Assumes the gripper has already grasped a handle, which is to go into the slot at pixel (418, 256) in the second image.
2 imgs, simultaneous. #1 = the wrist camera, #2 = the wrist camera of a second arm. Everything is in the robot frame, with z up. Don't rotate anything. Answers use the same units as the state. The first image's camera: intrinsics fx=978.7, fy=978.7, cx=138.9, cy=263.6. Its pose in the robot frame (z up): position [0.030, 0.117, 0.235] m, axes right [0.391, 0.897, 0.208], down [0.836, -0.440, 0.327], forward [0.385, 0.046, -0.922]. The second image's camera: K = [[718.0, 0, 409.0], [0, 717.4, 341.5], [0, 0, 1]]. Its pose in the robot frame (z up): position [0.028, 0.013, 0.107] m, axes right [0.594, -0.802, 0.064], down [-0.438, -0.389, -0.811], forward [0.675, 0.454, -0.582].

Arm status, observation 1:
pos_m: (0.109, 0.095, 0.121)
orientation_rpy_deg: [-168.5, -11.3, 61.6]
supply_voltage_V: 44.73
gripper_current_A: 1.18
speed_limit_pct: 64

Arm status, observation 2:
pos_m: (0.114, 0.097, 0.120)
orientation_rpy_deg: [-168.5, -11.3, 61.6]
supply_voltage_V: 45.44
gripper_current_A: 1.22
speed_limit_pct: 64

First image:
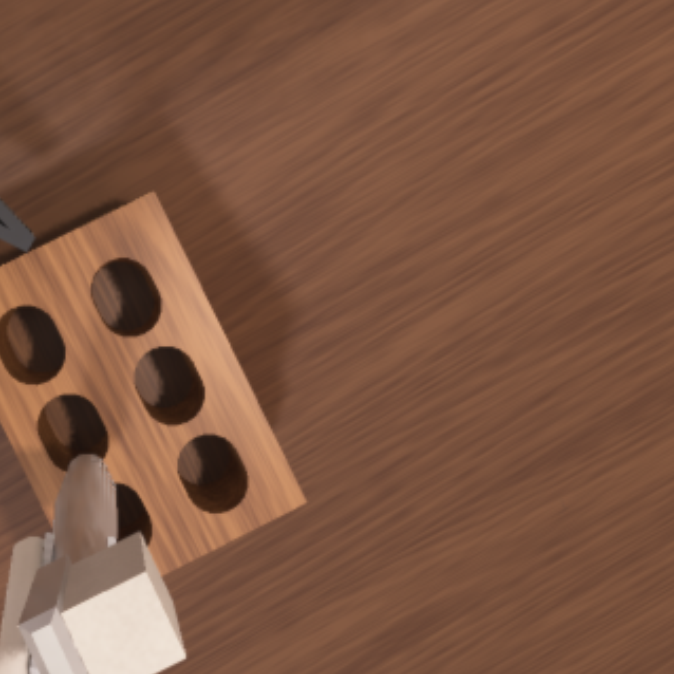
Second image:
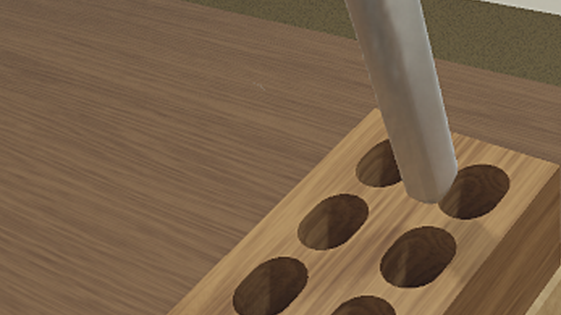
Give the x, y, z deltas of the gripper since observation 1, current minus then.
(0.005, 0.002, -0.001)
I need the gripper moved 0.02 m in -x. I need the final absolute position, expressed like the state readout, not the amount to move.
(0.094, 0.097, 0.120)
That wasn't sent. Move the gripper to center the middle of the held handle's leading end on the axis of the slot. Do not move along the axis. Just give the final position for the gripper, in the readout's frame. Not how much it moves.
(0.105, 0.097, 0.116)
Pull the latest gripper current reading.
1.22 A
